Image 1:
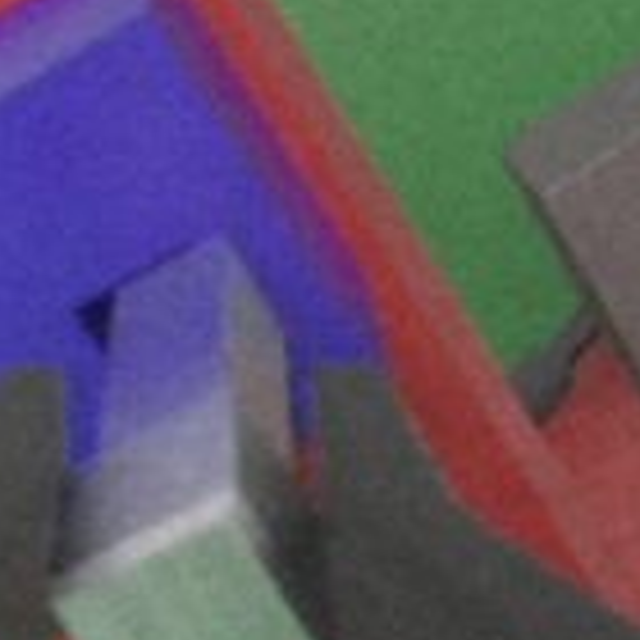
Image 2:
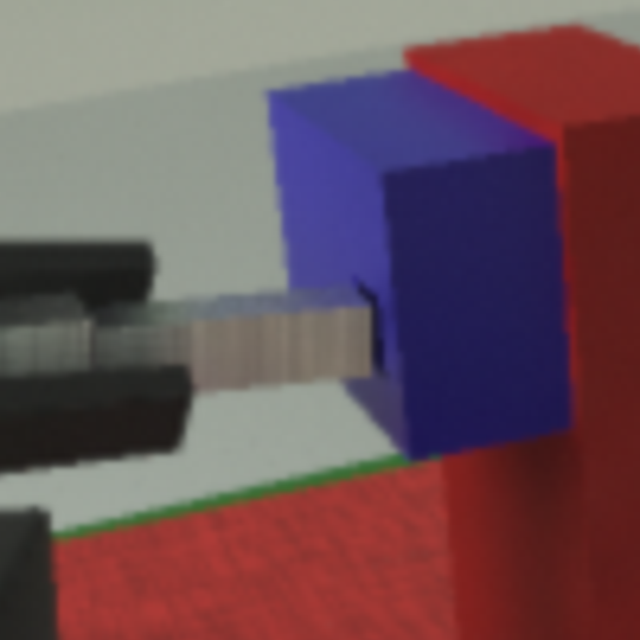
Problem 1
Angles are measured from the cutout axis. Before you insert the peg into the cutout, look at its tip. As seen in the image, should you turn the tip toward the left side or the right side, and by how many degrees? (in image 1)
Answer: The left side, 2.4 degrees
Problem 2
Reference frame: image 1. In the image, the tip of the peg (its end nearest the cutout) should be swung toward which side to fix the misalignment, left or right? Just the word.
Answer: left
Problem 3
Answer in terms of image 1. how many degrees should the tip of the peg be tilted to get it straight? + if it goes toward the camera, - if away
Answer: +5.3°
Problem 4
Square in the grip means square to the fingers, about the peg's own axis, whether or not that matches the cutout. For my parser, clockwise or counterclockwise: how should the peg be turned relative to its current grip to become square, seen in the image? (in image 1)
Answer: clockwise
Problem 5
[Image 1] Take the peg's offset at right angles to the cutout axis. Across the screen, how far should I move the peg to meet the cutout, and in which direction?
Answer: 3 mm to the left
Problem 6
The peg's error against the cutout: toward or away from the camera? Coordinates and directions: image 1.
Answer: Toward
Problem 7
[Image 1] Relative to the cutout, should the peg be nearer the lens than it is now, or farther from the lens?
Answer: Farther
